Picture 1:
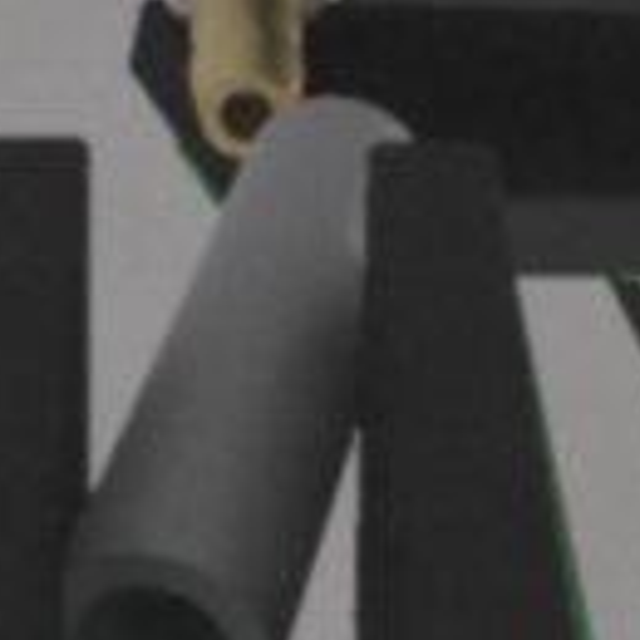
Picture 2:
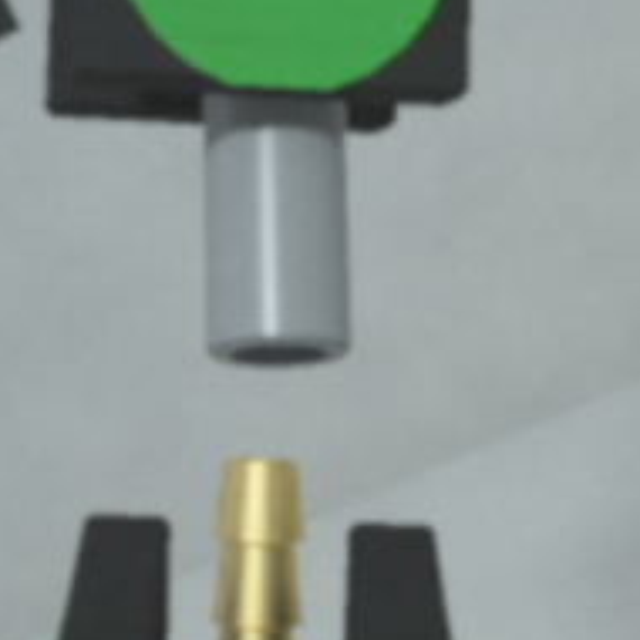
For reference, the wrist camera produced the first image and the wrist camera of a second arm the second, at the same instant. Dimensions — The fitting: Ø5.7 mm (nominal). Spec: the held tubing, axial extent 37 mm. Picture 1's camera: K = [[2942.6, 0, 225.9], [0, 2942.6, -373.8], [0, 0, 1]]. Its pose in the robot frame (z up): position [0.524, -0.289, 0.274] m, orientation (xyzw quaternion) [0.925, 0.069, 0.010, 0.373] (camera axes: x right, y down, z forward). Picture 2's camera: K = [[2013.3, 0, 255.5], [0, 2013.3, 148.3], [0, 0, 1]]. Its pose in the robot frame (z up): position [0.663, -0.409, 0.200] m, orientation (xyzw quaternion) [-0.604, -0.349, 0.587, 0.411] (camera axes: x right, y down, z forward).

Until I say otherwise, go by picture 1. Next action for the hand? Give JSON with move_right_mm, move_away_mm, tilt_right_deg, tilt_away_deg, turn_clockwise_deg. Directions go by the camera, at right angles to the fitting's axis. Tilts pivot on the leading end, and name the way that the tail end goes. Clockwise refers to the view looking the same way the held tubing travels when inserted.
{"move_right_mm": -4.4, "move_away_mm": -0.2, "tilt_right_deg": 12, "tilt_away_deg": 0, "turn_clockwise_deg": 0}
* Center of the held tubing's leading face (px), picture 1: x=339, y=179
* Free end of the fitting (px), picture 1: x=246, y=116
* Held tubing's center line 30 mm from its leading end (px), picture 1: x=196, y=547
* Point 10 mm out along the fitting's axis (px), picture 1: x=245, y=213
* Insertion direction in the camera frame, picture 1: [0.01, -0.29, 0.96]
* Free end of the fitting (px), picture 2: x=261, y=460
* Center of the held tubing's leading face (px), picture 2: x=278, y=355
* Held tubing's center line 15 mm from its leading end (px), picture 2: x=274, y=118
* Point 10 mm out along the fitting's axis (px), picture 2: x=266, y=299
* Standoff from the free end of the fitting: 0.007 m
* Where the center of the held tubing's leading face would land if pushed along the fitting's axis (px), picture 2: x=275, y=464
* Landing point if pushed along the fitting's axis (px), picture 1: x=335, y=117
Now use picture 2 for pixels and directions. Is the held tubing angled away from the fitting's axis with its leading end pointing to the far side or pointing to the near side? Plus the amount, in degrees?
Near side, 11.6 deg
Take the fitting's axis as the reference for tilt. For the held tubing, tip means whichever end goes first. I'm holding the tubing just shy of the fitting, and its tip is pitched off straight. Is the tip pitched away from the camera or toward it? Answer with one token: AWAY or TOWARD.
TOWARD
